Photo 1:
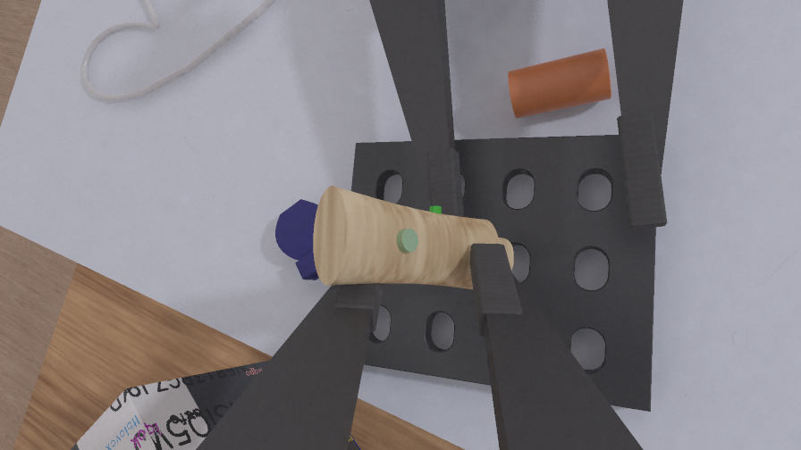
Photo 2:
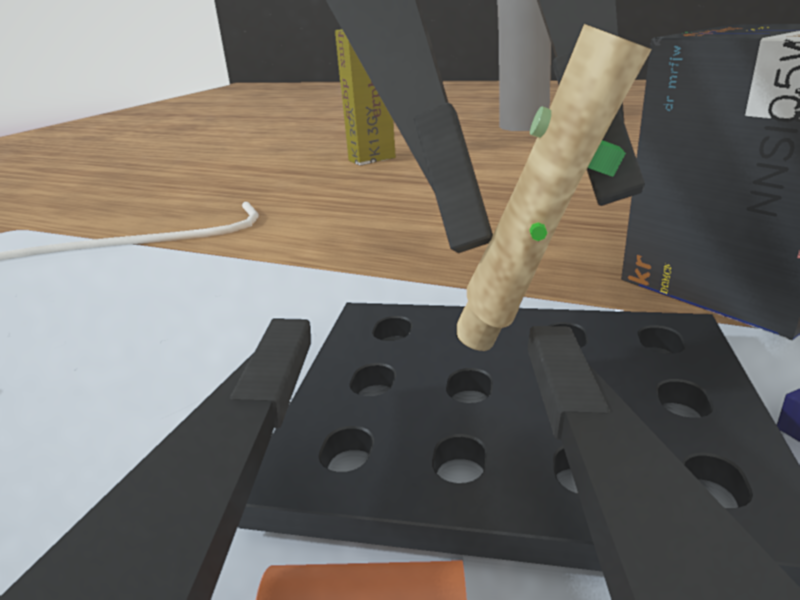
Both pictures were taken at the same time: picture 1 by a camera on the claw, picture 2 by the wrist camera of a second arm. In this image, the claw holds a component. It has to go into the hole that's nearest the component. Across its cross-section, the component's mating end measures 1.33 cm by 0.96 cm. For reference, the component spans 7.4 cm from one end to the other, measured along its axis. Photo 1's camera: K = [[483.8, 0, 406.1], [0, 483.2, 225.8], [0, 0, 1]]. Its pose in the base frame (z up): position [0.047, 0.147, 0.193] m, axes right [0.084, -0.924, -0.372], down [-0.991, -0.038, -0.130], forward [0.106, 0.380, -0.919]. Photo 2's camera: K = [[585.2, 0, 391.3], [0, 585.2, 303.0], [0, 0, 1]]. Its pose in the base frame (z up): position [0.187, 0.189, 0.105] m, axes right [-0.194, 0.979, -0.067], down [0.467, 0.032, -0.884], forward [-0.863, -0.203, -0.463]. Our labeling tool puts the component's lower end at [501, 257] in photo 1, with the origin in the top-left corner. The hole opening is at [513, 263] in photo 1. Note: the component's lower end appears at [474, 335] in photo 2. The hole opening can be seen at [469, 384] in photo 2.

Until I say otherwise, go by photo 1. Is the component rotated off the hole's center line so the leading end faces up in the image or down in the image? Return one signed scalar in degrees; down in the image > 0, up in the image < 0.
+1

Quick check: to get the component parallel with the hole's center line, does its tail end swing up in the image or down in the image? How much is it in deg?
1° down

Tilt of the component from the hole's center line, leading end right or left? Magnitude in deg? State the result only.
22° right

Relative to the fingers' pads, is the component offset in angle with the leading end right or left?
Right

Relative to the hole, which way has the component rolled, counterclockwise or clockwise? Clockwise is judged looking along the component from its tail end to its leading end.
Counterclockwise

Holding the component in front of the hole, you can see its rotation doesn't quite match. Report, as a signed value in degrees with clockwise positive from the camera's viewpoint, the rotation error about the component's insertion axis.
-5 degrees

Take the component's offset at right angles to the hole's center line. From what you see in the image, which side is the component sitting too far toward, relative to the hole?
The left

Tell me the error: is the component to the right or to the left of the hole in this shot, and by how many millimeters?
To the left, 1.3 millimeters

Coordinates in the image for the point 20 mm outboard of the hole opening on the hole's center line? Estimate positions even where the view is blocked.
[503, 260]

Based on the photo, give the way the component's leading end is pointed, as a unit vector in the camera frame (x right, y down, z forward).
[0.69, 0.12, 0.71]

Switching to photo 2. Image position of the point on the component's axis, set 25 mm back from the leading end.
[514, 251]

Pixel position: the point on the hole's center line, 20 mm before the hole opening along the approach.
[469, 320]

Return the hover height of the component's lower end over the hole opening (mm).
16.2

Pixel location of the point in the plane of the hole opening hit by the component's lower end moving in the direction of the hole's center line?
[474, 387]

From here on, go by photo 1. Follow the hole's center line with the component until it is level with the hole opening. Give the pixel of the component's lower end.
[510, 260]
